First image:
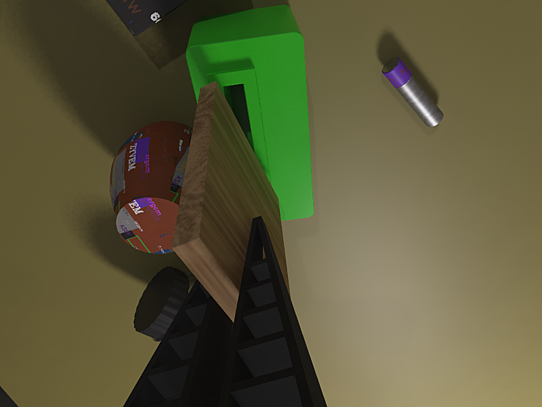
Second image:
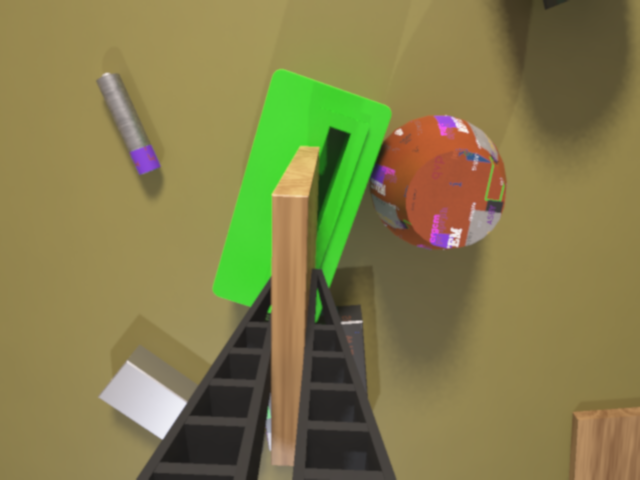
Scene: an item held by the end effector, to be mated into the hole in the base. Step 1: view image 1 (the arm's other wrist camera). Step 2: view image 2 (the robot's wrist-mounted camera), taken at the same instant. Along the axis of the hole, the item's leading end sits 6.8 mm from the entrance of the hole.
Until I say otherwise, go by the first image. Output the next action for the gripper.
Turn the item 16 degrees clockwise, as seen from its tail end. Move the item 1 mm right and 7 mm to the far side. Then push it straight in.
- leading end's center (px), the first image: (243, 148)
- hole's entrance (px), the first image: (245, 153)
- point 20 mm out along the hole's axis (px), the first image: (246, 178)
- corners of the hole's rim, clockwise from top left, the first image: (222, 86), (243, 83), (263, 206), (246, 208)
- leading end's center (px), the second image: (307, 230)
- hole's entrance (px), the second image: (313, 210)
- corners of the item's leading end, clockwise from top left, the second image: (300, 146), (319, 147), (314, 306), (296, 305)
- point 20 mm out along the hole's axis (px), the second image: (311, 223)
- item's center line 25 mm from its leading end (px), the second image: (303, 251)
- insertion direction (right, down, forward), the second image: [0.02, -0.30, 0.95]
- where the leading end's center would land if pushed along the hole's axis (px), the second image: (308, 226)
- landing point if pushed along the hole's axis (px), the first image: (243, 140)
